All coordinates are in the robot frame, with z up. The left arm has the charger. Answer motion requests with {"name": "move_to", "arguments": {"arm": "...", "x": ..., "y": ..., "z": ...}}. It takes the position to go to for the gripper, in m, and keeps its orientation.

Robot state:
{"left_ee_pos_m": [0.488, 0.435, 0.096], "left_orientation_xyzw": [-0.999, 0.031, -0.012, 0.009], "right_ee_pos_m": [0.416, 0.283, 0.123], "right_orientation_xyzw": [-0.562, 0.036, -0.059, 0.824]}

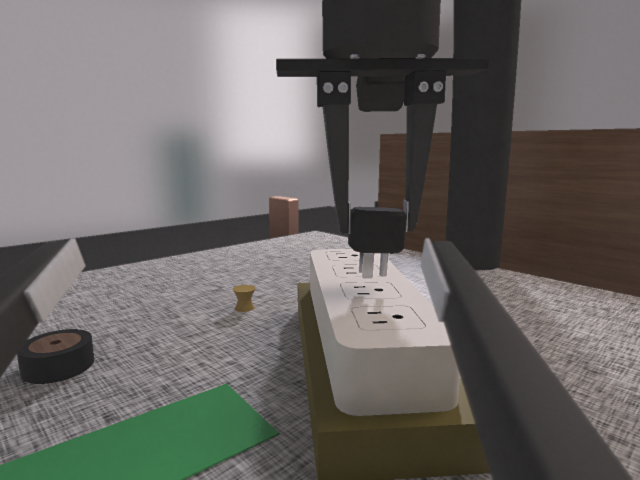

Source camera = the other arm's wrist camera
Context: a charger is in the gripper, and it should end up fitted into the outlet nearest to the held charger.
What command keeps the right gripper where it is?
{"name": "move_to", "arguments": {"arm": "right", "x": 0.416, "y": 0.283, "z": 0.123}}
